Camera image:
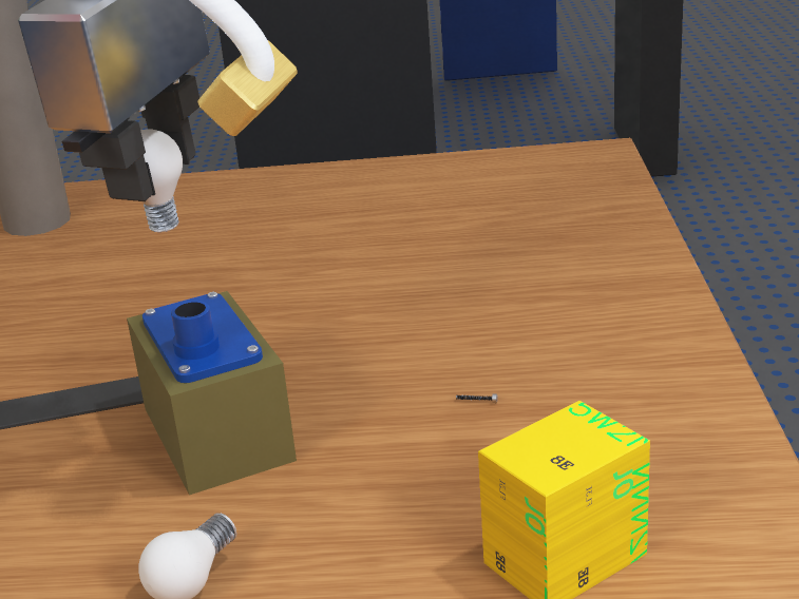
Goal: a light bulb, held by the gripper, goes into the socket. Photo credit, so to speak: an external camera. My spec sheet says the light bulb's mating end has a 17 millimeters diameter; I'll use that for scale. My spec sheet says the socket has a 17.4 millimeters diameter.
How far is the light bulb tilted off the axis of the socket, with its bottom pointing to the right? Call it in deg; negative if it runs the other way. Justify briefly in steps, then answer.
Bottom at (164, 225)
50 mm back along its center line: (144, 141)
If it were straight, that would be at (148, 138)
The difference has a component of 4.9 px to the left
At about 1.93 px/mm, that's 4.9 / 1.93 = 2.5 mm
Its upper end leans asin(2.5 / 50) = 3° that way, so its bottom points to the right
Answer: 3
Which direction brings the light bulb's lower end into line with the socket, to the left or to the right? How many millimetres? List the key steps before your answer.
Bottom at (164, 225), socket at (190, 309)
Gap along the axis ≈ 51.2 mm
Pushed straight in, it lands at (179, 308)
Its miss has a component of 10.6 px to the left
Scale that way ≈ 1.79 px/mm
Offset = 10.6 / 1.79 = 5.9 mm
Answer: Right, 5.9 mm
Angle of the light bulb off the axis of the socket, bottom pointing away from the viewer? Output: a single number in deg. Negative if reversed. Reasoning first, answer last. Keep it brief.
Bottom at (164, 225)
50 mm back along its center line: (144, 141)
If it were straight, that would be at (148, 138)
The difference has a component of 2.1 px toward the viewer
At about 0.63 px/mm, that's 2.1 / 0.63 = 3.3 mm
Its upper end leans asin(3.3 / 50) = 4° that way, so its bottom points away from the viewer
Answer: 4
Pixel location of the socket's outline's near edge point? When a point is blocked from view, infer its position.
(191, 316)
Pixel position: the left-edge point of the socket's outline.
(174, 312)
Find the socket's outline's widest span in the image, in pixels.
31 px
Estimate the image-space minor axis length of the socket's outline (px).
14 px
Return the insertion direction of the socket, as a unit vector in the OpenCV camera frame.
[0.11, 0.89, 0.45]
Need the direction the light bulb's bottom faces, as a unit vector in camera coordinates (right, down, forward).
[0.15, 0.84, 0.51]
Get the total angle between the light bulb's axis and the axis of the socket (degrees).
5°
